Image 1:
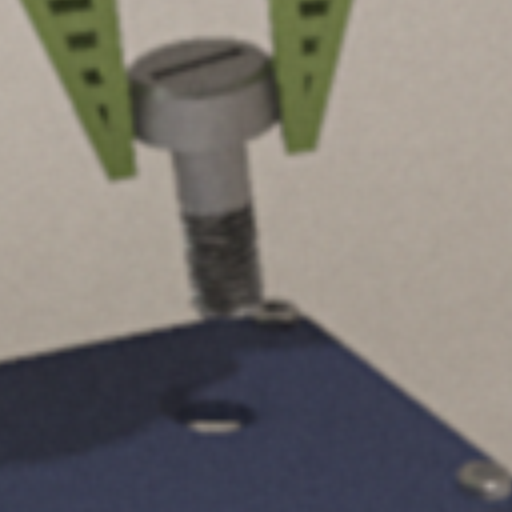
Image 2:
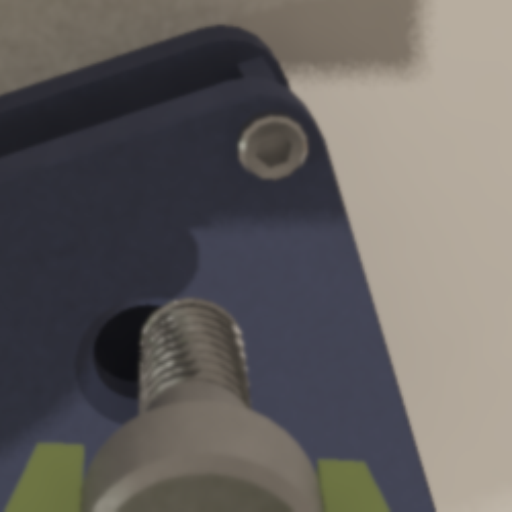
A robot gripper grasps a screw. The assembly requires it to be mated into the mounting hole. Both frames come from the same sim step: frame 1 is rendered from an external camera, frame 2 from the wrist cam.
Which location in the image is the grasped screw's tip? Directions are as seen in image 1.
[228, 303]
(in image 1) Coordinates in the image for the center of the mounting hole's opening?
[216, 404]
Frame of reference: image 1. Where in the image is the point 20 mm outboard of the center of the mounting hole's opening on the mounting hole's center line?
[217, 261]
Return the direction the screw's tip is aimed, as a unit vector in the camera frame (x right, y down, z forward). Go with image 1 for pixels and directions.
[0.07, 0.86, 0.51]
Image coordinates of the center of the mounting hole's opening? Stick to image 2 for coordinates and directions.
[147, 362]
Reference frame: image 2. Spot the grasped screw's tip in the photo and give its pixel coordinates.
[191, 342]
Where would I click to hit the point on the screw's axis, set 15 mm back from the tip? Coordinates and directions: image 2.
[196, 432]
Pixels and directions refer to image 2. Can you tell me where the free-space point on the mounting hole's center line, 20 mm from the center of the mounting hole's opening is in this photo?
[174, 479]
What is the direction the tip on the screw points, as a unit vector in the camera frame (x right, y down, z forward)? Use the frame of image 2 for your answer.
[0.02, -0.22, 0.97]
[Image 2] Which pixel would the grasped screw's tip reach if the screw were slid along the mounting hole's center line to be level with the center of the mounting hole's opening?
[176, 290]
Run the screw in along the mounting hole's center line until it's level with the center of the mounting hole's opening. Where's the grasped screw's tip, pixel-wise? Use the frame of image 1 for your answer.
[227, 376]
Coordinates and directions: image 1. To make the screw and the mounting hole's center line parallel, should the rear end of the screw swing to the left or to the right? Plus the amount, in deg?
right, 7 deg
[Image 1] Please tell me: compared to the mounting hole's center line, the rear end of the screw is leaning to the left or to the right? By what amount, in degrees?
left, 7 deg
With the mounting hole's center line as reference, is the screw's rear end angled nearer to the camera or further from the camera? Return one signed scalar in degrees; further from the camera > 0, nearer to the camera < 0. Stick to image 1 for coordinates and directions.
-1
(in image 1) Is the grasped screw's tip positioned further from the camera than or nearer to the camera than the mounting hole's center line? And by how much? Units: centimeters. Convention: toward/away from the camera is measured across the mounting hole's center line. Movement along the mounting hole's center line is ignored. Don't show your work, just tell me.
further, 0.84 cm
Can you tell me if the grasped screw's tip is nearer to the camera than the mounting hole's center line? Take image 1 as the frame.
no
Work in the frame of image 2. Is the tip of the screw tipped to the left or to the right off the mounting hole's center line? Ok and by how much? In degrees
right, 7 deg
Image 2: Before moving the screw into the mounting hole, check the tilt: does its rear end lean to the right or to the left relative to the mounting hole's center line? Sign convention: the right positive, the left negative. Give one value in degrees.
-7
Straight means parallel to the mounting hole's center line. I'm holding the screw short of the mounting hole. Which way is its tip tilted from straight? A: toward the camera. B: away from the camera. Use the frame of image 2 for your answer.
B
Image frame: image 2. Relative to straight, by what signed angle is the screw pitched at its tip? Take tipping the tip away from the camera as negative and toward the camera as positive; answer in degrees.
-2°
